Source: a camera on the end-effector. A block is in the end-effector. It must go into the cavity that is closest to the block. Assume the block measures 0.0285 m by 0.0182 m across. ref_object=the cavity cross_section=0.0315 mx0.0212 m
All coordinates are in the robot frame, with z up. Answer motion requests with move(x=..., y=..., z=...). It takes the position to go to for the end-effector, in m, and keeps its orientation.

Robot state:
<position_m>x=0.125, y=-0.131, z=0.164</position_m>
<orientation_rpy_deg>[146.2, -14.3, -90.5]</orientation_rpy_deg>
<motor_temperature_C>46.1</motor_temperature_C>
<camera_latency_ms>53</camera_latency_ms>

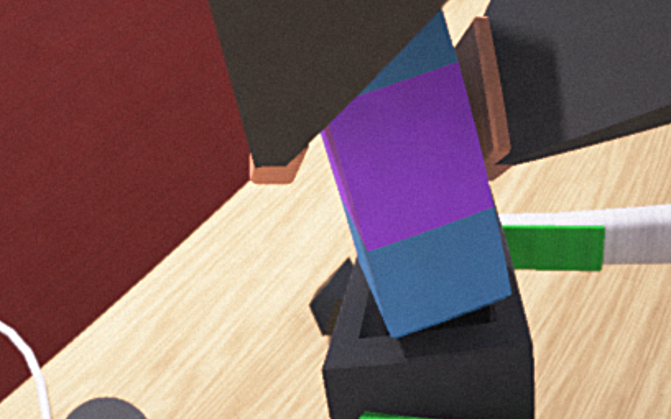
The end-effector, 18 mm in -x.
move(x=0.107, y=-0.131, z=0.164)
